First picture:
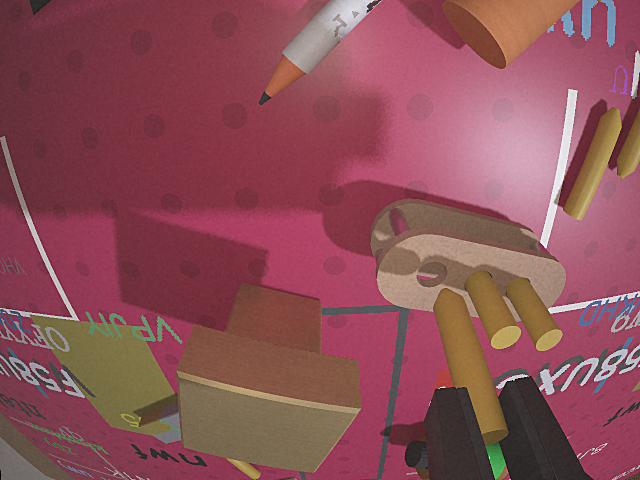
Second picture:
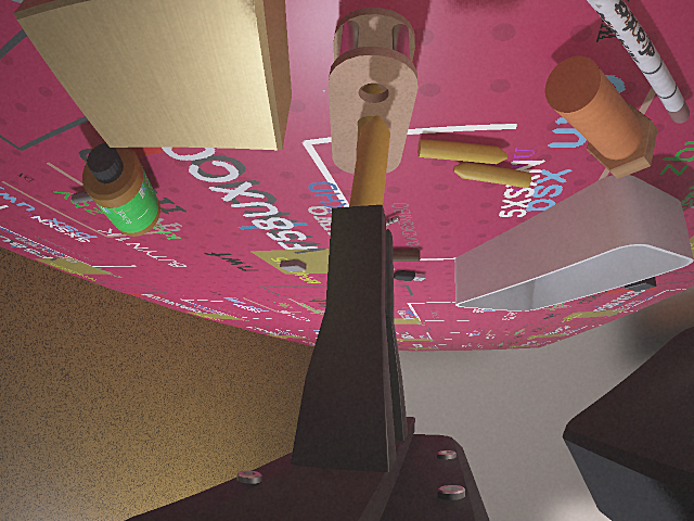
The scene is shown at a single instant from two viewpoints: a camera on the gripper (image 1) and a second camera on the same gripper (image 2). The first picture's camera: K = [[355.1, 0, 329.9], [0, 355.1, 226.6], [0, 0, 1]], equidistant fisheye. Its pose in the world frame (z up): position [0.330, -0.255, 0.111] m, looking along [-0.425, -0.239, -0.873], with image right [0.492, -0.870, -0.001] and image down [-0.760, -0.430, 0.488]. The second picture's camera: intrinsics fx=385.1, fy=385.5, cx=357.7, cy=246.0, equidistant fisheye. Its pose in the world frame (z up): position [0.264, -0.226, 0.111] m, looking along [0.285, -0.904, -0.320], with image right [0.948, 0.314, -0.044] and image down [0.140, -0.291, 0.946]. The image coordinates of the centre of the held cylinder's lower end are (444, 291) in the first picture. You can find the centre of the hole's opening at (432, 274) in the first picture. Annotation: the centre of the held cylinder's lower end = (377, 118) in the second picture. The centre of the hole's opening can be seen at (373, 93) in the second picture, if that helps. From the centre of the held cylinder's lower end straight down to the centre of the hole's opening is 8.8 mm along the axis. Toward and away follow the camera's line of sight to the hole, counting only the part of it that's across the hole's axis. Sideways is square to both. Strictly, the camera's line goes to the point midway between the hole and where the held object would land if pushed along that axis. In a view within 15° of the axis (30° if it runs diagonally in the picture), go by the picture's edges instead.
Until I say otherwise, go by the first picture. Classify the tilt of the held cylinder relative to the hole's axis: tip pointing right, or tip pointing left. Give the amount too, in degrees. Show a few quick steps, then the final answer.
Tip at (444, 291)
30 mm back along its center line: (474, 390)
If it were straight, that would be at (478, 383)
The difference has a component of 5.7 px left
At about 4.87 px/mm, that's 5.7 / 4.87 = 1.2 mm
Its back end leans asin(1.2 / 30) = 2° that way, so its tip points right
Answer: Right, 2 degrees

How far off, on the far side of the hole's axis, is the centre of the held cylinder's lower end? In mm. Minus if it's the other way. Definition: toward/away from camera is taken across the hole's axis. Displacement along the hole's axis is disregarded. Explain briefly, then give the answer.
The first picture: tip at (444, 291), hole at (432, 274)
The second picture: tip at (377, 118), hole at (373, 93)
Let g be the gap along the axis, d the offset away from the first picture's camera, and s the offset to the right in the first picture
s ≈ 1.5 mm
In the first picture it looks 5.3 mm out along the axis: 0.64 g + 0.77 d - 0.01 s = 5.3
In the second picture it looks 1.2 mm across the axis (right is positive): -0.8 d + 0.6 s = 1.2
Solving: g = 8.8 mm, d = -0.4 mm
Answer: -0.4

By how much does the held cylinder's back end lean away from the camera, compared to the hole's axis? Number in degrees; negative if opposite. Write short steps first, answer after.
If it were straight, the held cylinder would be seen about 43° from end-on
It's seen about 47° from end-on
Its back end leans 47 - 43 = 4° farther from the camera, so its tip points closer to the camera
Answer: +4
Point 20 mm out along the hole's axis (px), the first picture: (450, 324)
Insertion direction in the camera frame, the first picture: [0.00, -0.49, 0.87]
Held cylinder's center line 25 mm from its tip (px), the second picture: (367, 196)
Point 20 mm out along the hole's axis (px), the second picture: (371, 148)
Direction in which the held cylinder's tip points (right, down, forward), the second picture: [0.12, -0.94, 0.31]
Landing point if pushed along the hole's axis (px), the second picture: (377, 95)
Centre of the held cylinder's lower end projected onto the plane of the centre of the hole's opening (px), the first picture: (436, 271)

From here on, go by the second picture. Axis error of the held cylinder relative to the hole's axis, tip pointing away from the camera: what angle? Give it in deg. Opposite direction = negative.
-1

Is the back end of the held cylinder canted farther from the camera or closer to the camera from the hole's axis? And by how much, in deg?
Farther, 1 degree
